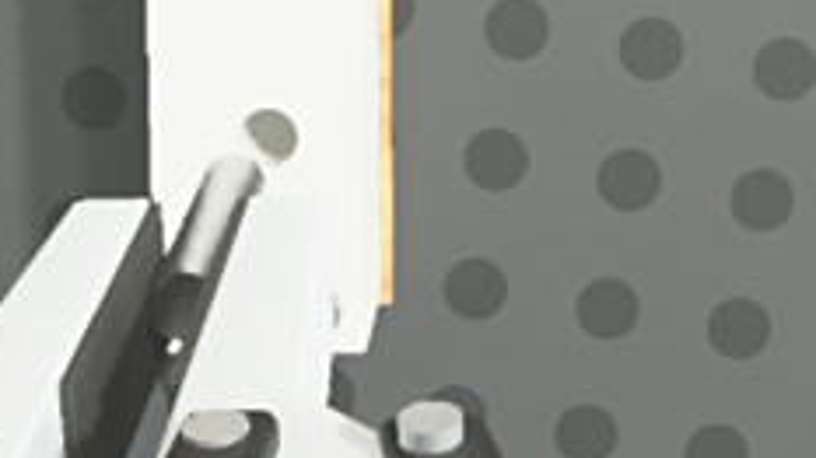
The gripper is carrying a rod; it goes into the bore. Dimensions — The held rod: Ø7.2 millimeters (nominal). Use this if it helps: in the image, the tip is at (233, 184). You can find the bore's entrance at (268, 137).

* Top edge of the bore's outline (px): (267, 107)
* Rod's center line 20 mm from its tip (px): (203, 260)
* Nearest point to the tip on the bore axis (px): (234, 190)

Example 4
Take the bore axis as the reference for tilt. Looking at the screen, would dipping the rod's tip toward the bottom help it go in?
Yes

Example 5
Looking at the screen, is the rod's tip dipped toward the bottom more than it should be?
No
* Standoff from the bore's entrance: 26.2 mm
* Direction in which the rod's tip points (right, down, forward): [-0.02, -0.25, 0.97]
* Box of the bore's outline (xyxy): [237, 107, 298, 167]
